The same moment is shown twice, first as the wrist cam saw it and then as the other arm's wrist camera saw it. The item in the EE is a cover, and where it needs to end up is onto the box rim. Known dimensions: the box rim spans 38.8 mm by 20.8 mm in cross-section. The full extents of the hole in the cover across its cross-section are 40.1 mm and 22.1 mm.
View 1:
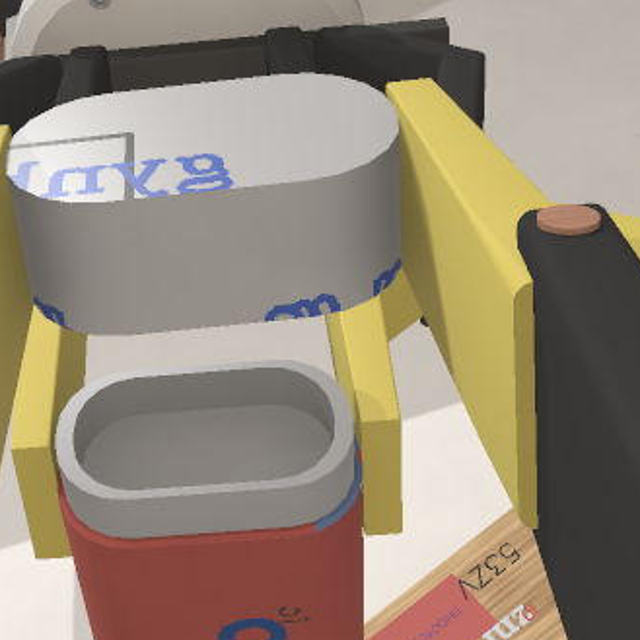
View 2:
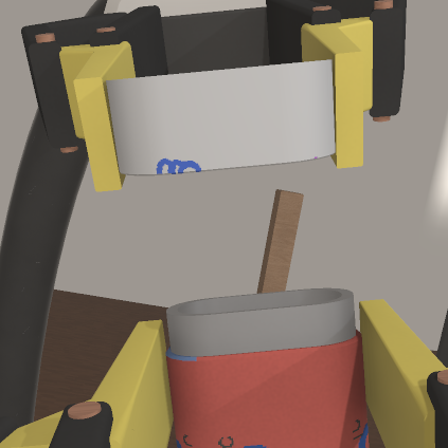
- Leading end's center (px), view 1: [214, 262]
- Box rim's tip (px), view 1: [202, 426]
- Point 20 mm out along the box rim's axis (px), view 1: [189, 320]
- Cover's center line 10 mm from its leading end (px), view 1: [205, 188]
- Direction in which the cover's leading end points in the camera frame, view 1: [0.12, 0.88, 0.46]
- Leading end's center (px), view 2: [227, 160]
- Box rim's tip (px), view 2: [259, 301]
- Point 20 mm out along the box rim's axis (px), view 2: [250, 204]
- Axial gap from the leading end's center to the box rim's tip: 29.0 mm
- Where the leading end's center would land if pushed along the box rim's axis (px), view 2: [241, 302]
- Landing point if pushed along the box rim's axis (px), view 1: [231, 422]

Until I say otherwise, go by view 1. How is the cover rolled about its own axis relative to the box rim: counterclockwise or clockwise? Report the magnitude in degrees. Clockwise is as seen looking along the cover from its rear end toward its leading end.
1° counterclockwise

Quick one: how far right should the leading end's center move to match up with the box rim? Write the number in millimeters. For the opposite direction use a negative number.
-3.8

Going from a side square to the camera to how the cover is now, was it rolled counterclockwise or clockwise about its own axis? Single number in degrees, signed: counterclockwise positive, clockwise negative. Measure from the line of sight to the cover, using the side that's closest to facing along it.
-1

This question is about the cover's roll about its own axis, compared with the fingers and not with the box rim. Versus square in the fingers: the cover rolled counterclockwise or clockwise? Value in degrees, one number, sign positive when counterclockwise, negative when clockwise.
-1

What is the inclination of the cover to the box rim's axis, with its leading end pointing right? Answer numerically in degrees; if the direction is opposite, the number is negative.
0

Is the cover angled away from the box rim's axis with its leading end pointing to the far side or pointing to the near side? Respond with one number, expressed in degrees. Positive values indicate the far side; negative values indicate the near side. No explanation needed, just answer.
-10
